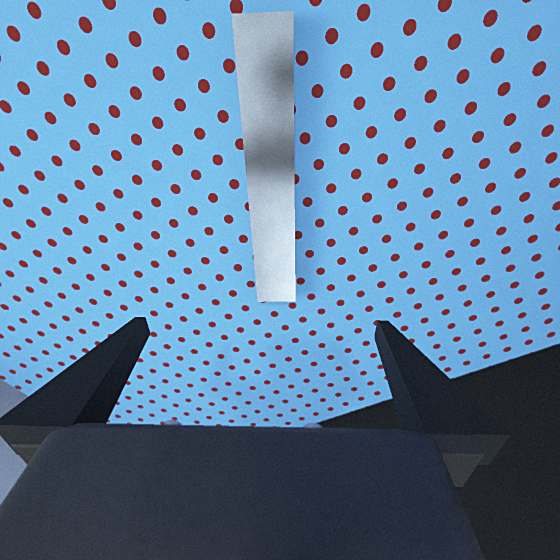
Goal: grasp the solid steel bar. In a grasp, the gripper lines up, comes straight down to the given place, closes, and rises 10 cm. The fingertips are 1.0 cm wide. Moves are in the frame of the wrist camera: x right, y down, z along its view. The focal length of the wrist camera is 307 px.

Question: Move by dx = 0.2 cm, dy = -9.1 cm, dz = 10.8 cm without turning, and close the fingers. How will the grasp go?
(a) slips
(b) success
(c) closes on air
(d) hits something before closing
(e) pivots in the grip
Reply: b

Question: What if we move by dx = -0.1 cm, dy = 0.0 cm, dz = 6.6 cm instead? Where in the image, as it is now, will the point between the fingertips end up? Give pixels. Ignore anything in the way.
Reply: [265, 310]

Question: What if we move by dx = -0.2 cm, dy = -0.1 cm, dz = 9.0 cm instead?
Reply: [266, 305]
